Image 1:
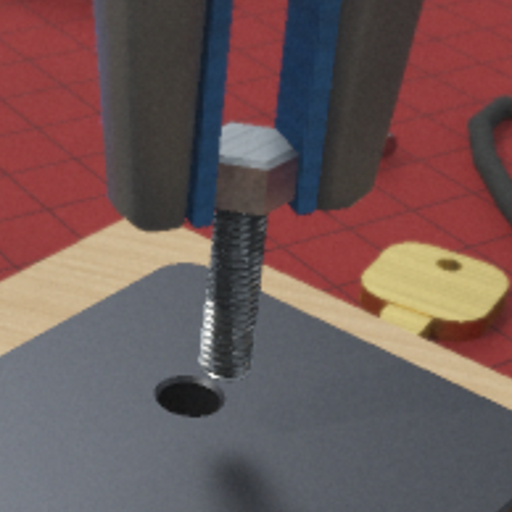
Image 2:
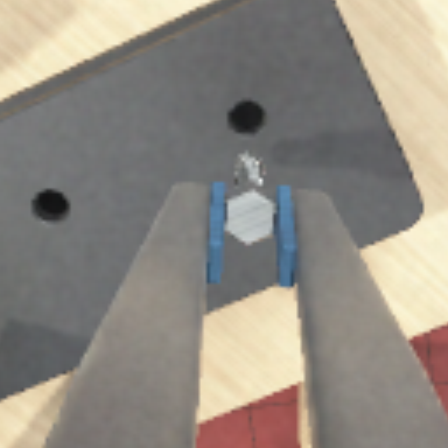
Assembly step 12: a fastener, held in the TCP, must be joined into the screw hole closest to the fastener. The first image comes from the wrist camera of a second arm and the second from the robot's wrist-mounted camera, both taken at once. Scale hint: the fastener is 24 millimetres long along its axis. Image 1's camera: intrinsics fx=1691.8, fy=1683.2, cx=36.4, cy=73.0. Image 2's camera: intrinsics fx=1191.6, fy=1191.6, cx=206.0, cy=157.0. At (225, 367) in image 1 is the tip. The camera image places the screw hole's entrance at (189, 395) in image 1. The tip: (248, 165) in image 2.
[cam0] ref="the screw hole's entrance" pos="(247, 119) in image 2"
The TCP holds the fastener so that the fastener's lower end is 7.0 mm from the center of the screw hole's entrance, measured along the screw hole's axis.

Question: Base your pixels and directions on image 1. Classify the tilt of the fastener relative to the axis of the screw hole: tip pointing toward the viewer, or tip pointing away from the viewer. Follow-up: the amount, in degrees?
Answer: 0°
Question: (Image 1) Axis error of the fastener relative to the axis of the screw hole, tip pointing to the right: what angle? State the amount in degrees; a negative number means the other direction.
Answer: 0
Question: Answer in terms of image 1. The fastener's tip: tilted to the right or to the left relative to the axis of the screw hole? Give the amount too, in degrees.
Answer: 0°
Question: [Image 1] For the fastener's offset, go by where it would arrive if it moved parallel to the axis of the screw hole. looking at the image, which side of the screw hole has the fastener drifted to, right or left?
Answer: right
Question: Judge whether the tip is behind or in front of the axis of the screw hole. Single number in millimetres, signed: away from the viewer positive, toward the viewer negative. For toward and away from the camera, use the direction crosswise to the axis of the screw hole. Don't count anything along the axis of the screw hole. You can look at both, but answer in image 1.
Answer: -4.9
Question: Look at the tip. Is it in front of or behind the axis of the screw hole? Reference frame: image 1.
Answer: in front
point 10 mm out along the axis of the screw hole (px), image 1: (197, 308)
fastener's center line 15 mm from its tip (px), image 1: (239, 227)
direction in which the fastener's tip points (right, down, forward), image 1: [-0.04, 0.91, 0.41]
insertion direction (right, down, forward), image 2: [0.03, -0.33, 0.94]
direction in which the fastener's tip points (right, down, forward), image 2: [0.03, -0.33, 0.94]
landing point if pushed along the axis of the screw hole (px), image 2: (248, 151)
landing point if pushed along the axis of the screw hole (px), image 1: (219, 429)
